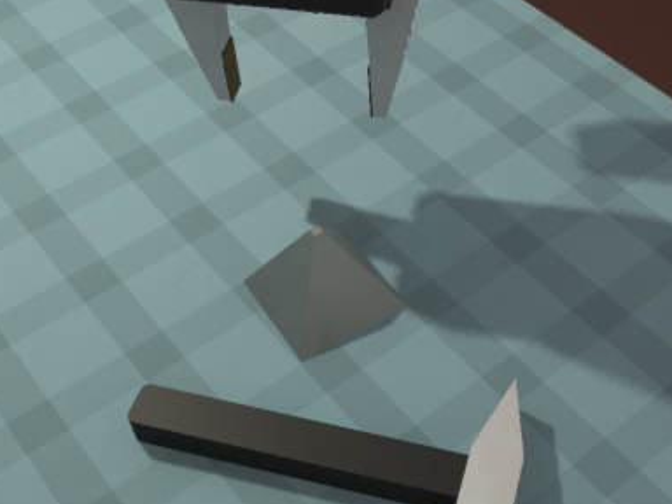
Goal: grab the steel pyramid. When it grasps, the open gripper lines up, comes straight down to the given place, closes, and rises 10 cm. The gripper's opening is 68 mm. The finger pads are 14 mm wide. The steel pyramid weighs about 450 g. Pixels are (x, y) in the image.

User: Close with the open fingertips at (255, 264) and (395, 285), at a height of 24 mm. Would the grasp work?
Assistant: No.
